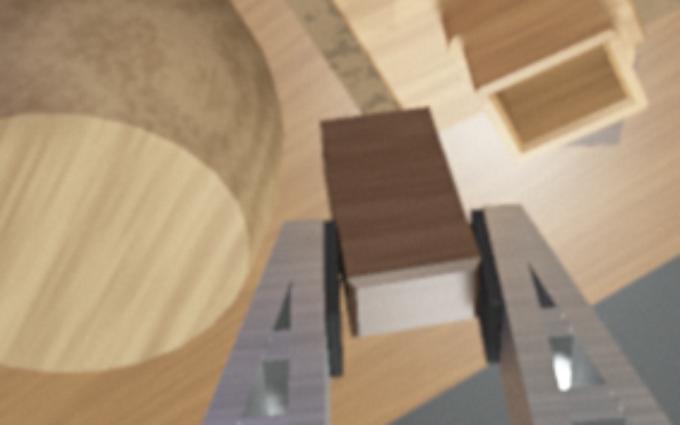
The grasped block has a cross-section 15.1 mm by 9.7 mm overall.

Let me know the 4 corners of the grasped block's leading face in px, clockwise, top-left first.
(325, 120), (421, 107), (422, 151), (328, 164)
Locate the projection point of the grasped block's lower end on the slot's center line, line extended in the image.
(566, 108)
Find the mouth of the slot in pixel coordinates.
(562, 99)
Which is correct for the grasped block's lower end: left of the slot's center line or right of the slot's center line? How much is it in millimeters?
left, 27 mm
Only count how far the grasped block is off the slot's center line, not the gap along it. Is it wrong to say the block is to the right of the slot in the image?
Yes
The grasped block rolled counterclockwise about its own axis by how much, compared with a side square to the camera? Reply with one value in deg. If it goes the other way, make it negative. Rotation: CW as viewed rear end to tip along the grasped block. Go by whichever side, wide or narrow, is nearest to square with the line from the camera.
-9
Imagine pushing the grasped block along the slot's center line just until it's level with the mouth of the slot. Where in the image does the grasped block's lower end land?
(373, 126)
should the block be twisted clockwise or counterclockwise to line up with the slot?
counterclockwise
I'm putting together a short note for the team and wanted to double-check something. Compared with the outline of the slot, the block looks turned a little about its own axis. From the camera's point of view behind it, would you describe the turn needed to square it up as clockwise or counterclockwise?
Counterclockwise
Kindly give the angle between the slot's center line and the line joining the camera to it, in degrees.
42°
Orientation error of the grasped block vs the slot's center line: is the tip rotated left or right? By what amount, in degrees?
left, 4°
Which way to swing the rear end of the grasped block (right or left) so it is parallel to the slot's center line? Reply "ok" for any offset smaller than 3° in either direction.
left
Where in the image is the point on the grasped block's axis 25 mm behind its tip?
(409, 274)
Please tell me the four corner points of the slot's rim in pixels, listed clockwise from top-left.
(494, 96), (604, 47), (629, 102), (524, 148)
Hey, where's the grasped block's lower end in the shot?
(375, 136)
